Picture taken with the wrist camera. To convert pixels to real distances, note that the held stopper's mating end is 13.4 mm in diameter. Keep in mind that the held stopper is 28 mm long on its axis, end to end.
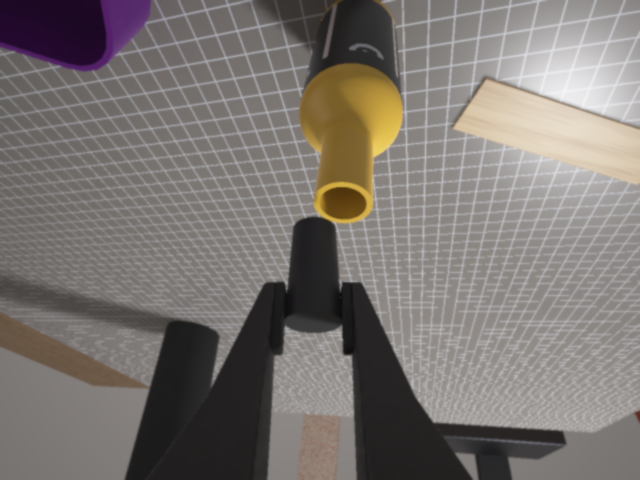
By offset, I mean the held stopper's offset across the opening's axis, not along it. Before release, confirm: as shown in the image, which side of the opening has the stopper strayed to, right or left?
Left
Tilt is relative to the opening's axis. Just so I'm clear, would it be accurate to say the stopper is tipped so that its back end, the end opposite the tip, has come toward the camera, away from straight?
No
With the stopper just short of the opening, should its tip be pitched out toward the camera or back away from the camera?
Back away from the camera
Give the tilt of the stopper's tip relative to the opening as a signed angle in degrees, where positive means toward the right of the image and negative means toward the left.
-5.8°
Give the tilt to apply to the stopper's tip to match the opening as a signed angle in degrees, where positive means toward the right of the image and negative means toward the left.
+5.8°
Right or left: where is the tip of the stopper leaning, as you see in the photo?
left
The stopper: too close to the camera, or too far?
Too far
